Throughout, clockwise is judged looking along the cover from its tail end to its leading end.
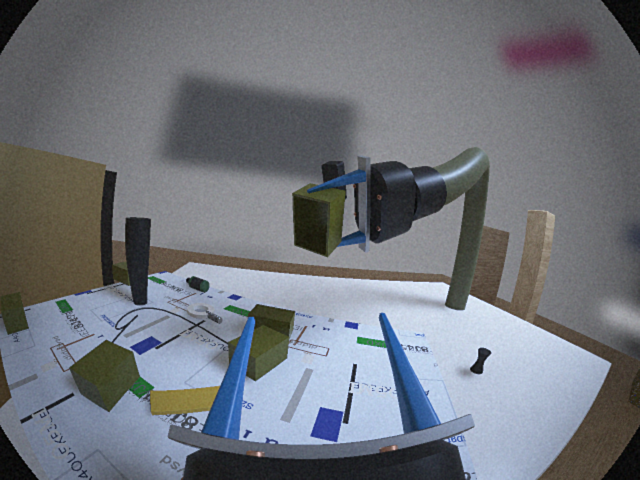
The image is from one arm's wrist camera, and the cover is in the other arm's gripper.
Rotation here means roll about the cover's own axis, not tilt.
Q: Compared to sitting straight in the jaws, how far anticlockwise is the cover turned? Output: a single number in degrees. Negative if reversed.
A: +6.6

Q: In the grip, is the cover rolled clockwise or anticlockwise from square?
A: Anticlockwise
